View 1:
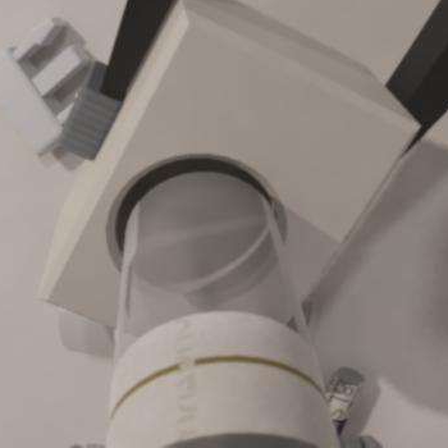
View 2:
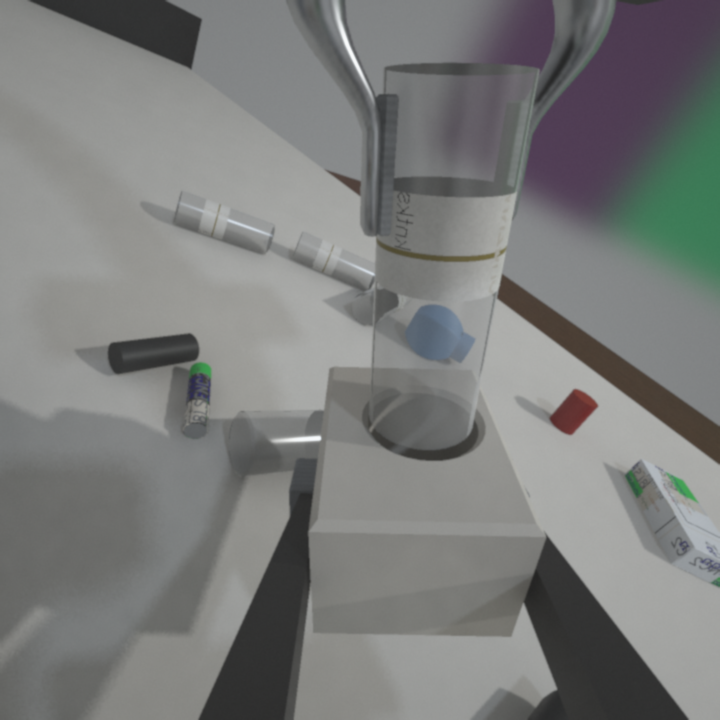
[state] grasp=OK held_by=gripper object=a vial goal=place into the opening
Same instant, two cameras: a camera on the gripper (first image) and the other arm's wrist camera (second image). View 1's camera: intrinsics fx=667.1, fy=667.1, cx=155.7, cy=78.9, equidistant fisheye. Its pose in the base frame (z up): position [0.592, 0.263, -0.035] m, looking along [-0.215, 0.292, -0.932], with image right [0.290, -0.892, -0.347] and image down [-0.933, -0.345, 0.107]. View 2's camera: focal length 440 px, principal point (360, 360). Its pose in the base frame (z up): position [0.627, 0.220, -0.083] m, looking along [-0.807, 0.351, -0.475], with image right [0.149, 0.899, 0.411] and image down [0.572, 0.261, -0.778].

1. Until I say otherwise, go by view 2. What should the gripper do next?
It's lined up and straight, so guide it straight in.
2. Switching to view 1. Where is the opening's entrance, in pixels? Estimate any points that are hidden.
(196, 235)
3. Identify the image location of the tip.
(201, 236)
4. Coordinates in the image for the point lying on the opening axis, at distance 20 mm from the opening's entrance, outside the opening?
(202, 301)
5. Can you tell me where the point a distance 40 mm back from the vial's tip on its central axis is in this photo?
(216, 393)
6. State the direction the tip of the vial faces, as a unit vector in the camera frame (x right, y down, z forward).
[0.01, -0.32, 0.95]
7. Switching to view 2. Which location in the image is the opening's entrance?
(422, 418)
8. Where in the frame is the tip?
(420, 418)
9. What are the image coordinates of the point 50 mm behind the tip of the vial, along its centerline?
(441, 231)
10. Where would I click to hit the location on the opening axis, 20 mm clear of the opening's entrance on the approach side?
(430, 354)
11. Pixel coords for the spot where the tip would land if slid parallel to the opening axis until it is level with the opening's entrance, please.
(419, 419)
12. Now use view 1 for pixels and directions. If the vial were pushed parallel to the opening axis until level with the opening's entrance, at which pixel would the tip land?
(201, 236)
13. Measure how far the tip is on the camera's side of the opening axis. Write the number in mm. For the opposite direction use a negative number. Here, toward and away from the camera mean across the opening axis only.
-0.3
